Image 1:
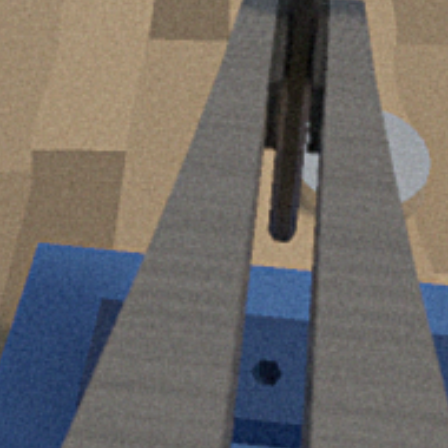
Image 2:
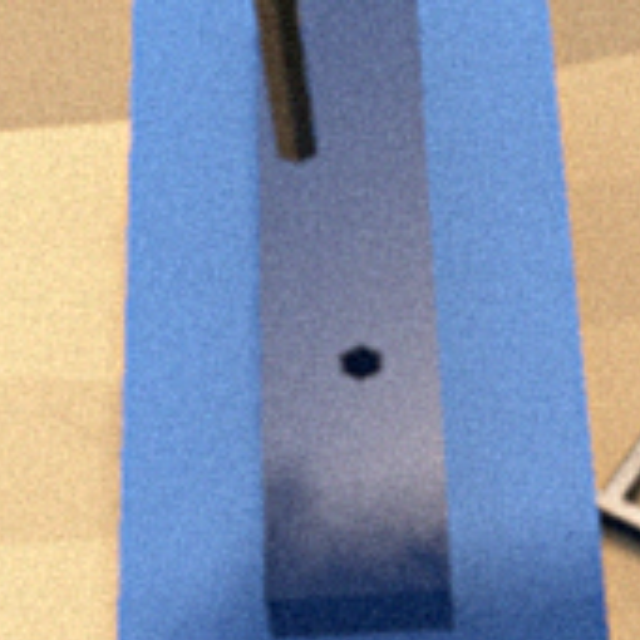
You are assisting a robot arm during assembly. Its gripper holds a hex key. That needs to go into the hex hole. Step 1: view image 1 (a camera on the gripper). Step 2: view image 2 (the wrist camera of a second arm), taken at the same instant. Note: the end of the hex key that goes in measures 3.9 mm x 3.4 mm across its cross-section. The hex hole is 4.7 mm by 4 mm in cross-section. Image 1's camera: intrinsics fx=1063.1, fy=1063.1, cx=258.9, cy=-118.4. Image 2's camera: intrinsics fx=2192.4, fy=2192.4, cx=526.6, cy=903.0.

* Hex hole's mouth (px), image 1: x=266, y=372
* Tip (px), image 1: x=281, y=233
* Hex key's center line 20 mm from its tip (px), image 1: x=292, y=125
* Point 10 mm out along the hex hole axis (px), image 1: x=270, y=330
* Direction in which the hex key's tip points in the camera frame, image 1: [-0.06, 0.86, 0.51]
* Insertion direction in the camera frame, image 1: [-0.05, 0.85, 0.53]
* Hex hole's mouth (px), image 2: x=361, y=362
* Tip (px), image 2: x=297, y=150
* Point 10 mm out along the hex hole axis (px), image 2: x=353, y=288
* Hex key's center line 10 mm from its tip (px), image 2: x=283, y=54
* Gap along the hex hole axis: 26 mm
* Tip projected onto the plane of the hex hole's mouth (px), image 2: x=324, y=360
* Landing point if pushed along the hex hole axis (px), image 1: x=271, y=351
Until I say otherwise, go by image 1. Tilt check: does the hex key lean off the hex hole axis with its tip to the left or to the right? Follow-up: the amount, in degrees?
Left, 1 degree
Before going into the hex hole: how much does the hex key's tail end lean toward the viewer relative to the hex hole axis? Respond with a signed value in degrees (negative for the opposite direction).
-1
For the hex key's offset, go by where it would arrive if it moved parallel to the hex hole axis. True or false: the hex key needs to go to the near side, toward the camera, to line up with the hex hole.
True
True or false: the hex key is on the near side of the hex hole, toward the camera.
False
